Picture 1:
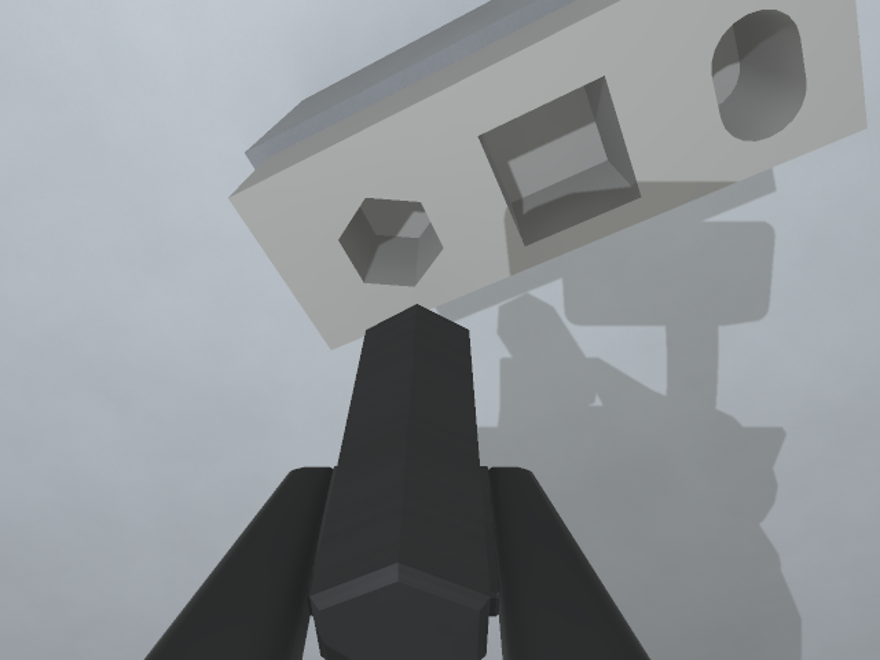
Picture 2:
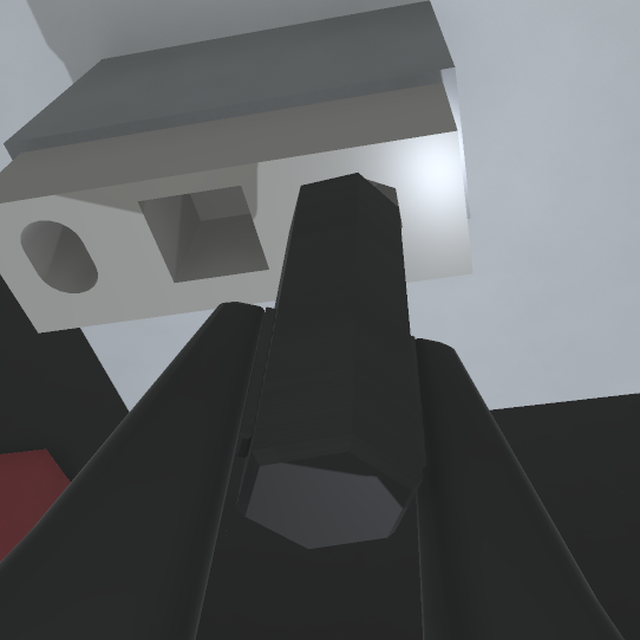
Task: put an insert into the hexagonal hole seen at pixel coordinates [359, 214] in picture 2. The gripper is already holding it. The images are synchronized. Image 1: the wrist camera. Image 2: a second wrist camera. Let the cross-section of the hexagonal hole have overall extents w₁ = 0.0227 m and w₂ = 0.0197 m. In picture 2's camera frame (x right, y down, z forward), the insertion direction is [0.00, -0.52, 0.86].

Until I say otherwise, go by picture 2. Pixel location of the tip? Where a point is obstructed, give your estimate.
[343, 217]
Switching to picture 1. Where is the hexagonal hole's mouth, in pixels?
[391, 244]
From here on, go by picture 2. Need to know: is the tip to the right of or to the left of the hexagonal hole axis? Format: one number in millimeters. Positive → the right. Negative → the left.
-3.3
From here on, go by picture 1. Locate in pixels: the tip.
[418, 351]
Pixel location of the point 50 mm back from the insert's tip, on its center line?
[404, 578]
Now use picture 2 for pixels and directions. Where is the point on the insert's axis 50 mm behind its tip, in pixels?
[330, 444]
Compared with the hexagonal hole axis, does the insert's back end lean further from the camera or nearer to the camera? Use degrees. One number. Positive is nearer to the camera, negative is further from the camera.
0
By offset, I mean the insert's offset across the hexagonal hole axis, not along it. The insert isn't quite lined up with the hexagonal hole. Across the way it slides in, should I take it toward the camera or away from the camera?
away
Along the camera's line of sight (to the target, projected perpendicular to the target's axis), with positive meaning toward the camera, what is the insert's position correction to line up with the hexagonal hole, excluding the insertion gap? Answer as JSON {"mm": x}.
{"mm": -14.1}
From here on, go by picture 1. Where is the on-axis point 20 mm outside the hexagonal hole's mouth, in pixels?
[383, 286]
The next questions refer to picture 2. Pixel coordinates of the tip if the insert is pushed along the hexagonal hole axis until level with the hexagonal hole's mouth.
[346, 162]
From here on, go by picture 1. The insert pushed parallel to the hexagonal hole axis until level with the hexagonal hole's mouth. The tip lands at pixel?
[421, 297]
